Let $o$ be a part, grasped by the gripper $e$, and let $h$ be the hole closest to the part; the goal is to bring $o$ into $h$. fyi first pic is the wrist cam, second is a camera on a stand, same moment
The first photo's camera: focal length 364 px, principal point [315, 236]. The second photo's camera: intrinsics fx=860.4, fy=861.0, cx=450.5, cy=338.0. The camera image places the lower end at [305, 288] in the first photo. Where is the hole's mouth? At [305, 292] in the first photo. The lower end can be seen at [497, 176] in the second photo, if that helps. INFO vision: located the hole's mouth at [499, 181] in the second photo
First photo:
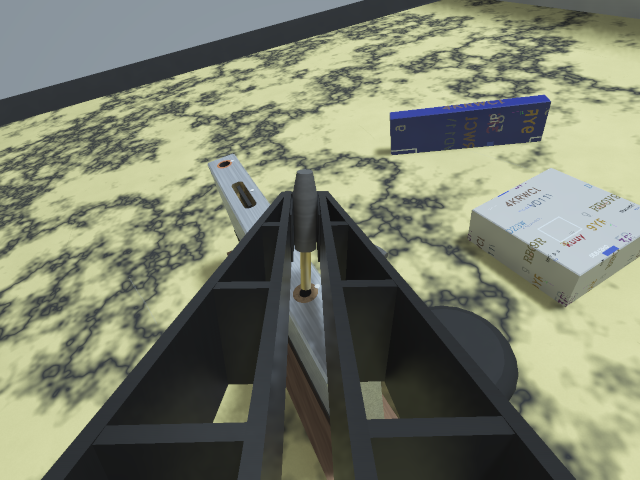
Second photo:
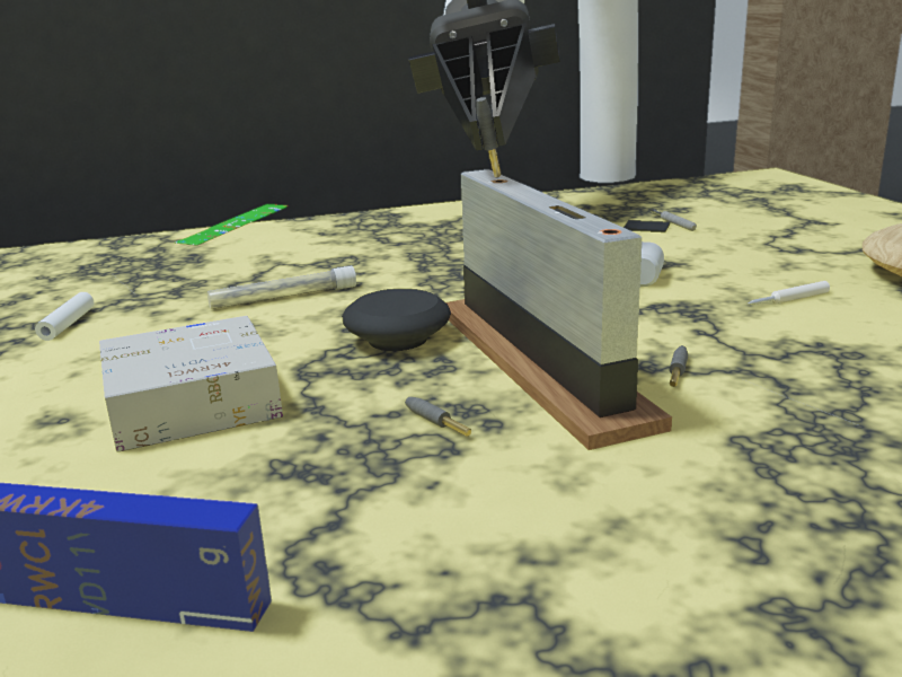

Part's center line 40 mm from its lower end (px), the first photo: [304, 188]
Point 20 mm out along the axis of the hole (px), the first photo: [294, 255]
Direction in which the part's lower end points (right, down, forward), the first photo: [0.00, 0.88, 0.47]
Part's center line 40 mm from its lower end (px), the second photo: [483, 109]
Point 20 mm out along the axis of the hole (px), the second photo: [498, 145]
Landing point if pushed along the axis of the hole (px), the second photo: [497, 181]
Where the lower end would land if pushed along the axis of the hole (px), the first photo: [307, 292]
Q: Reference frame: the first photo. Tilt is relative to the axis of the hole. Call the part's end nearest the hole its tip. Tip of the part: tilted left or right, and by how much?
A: Left by 12°
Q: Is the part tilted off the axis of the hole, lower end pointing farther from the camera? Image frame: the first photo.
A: No
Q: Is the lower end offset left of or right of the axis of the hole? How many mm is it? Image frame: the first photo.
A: Right, 0.6 mm
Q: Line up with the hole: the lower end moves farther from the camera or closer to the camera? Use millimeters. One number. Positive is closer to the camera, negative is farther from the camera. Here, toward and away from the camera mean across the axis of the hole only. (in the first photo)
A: -0.4
